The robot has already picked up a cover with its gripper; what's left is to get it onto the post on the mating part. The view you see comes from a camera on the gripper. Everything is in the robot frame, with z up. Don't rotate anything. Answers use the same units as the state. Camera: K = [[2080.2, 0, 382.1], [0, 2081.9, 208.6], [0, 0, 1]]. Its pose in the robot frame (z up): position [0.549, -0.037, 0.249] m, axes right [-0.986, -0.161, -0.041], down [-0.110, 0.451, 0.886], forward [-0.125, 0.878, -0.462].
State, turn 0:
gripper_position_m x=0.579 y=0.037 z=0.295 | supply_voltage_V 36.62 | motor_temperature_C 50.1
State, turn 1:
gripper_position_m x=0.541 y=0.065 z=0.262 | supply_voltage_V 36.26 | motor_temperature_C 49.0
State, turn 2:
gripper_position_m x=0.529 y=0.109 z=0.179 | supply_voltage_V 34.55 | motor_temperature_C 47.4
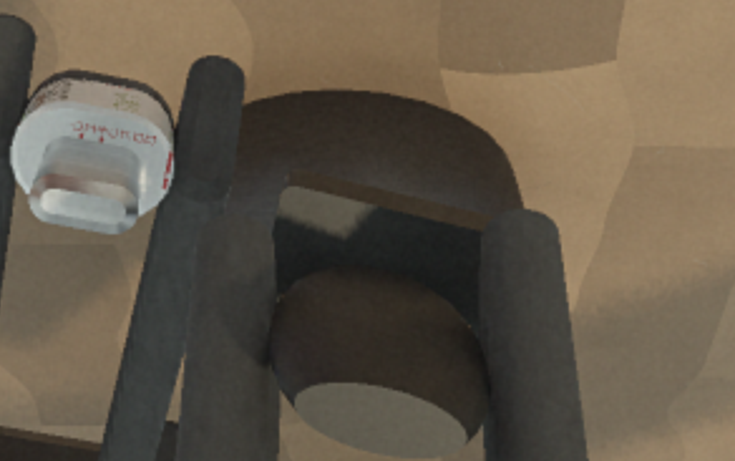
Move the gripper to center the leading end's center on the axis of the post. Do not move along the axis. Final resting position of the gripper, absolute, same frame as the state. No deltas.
x=0.555 y=0.107 z=0.177
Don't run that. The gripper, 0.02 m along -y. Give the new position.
x=0.529 y=0.089 z=0.179
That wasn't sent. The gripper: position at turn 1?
x=0.541 y=0.065 z=0.262
